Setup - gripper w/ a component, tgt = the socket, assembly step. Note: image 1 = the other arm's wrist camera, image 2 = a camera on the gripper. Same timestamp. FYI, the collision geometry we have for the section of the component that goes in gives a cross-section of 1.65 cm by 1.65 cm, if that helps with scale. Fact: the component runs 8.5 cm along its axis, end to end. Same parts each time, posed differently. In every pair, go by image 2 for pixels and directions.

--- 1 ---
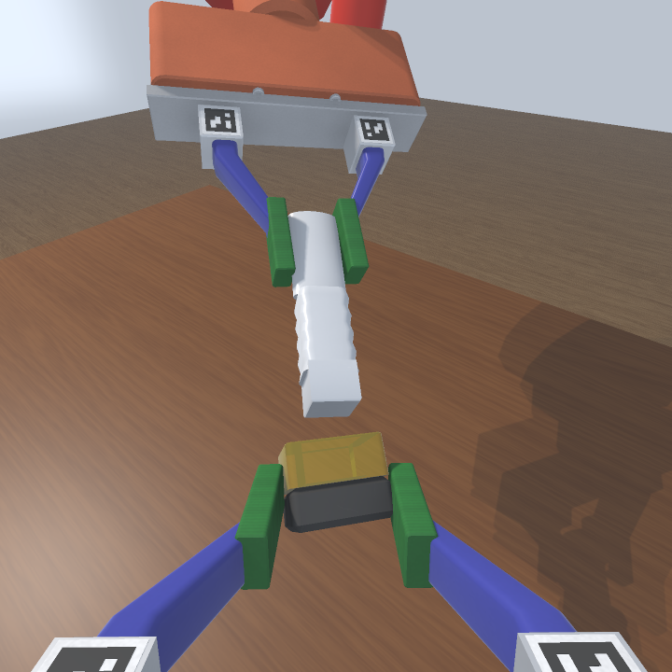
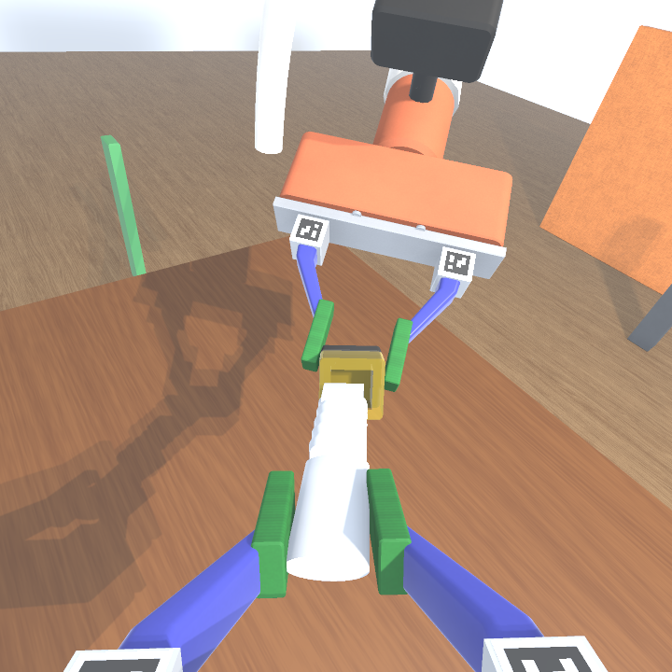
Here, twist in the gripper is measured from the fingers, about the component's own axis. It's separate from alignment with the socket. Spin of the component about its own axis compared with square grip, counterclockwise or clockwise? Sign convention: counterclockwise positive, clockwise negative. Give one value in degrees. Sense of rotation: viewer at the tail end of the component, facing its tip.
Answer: 0
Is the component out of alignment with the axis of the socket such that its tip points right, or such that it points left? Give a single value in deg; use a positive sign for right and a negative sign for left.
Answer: +4
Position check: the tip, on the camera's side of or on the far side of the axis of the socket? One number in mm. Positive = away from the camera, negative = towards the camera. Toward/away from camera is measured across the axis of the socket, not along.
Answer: 0
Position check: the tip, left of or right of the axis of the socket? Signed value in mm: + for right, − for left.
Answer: -4
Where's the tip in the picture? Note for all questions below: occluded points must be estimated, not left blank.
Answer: (344, 400)
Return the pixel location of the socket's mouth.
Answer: (351, 389)
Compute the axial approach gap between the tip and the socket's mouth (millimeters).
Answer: 11

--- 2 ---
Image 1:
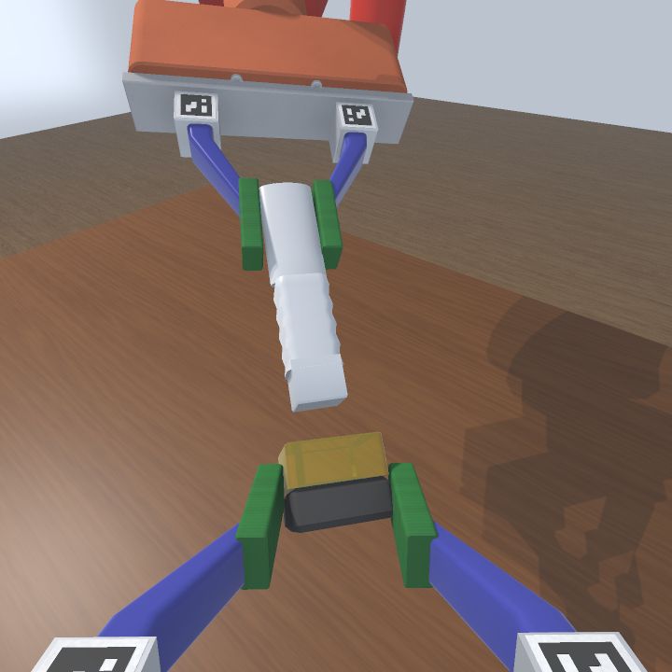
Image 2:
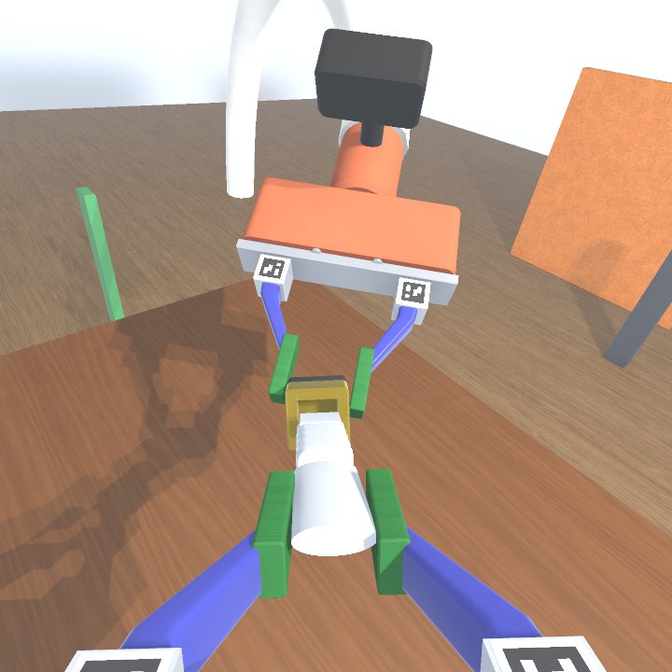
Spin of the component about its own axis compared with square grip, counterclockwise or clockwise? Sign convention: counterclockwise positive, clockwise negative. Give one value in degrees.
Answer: 0
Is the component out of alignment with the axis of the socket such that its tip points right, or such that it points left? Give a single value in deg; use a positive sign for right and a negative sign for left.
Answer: -2
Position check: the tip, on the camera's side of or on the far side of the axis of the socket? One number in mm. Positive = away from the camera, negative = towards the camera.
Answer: 0
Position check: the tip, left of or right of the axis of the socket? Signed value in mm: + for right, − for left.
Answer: +1
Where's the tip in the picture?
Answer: (319, 430)
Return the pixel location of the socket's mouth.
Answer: (318, 419)
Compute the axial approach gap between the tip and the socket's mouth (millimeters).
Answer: 13

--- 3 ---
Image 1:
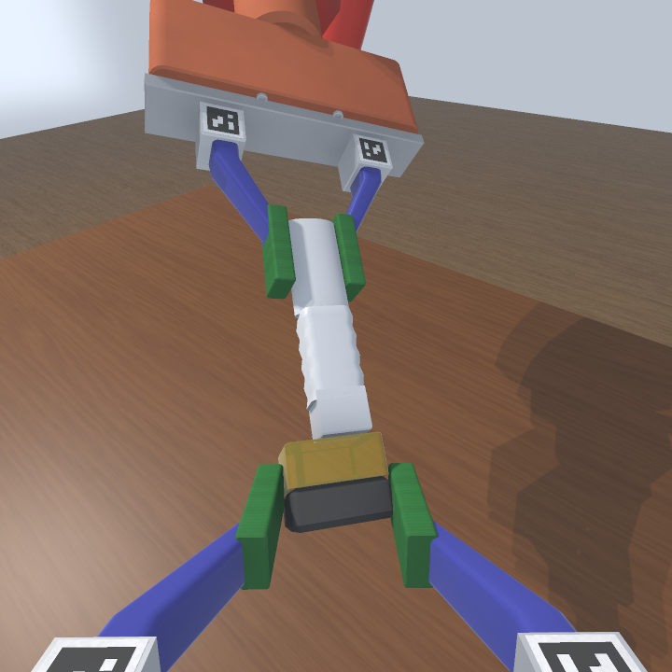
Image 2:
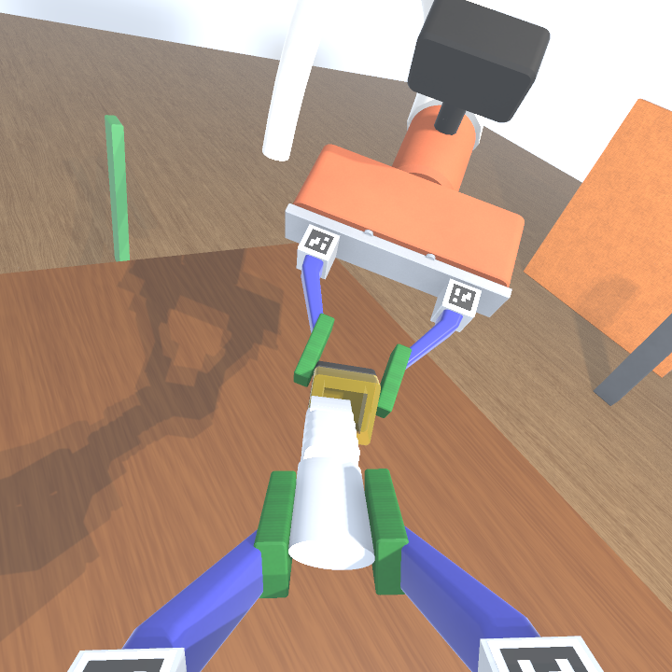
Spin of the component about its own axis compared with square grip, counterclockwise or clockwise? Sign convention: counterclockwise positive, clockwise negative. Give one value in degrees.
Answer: -9
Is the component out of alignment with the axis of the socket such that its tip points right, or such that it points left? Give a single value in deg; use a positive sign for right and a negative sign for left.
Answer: 0
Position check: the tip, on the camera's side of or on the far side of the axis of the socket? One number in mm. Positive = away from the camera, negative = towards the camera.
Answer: +1
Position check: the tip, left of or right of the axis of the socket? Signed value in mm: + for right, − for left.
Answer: -6
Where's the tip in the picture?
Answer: (328, 415)
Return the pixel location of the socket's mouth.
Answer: (342, 410)
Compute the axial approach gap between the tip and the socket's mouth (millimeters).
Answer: 2

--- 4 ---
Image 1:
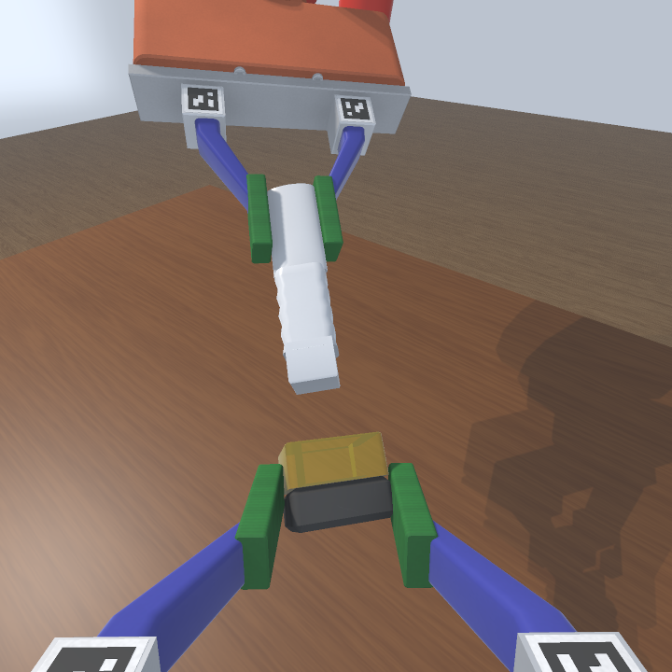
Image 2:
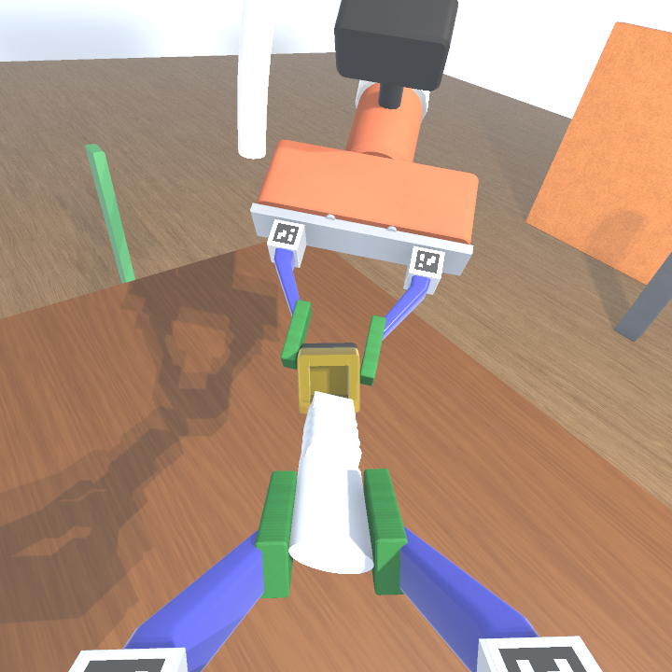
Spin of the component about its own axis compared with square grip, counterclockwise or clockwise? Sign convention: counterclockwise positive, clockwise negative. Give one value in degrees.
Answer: -15
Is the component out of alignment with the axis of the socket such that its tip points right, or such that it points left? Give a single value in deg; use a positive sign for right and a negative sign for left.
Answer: 0
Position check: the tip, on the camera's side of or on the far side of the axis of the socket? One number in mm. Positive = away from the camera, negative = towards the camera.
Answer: +5
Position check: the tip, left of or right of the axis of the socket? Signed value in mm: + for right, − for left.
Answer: 0
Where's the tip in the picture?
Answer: (329, 412)
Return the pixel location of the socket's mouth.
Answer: (329, 384)
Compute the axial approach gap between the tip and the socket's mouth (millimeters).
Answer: 21

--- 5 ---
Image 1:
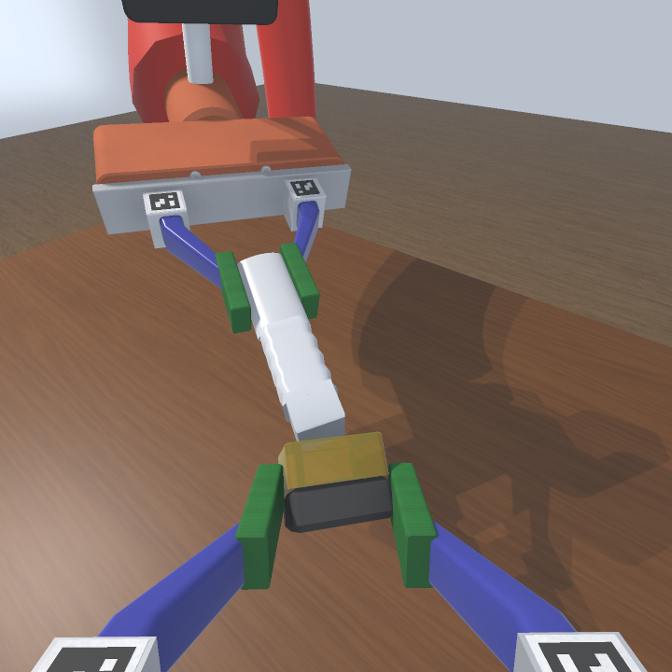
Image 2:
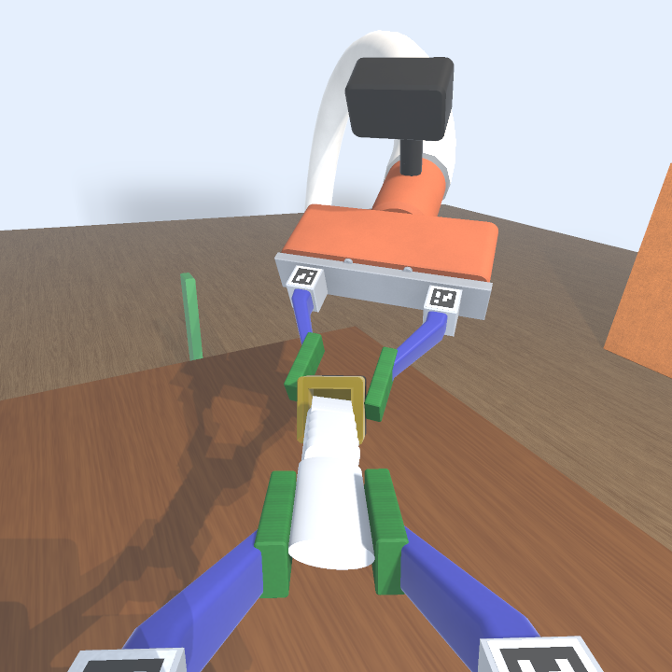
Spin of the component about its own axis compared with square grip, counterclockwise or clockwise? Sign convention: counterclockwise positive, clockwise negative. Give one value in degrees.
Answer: -9
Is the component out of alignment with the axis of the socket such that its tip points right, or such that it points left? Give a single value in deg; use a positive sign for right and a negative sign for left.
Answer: -9
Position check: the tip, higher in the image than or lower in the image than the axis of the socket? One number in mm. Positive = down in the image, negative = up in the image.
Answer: +2
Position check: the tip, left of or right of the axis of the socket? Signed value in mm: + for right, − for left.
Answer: +1
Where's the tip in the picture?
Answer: (329, 415)
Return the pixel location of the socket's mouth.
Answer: (329, 410)
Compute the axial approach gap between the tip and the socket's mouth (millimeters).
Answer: 4
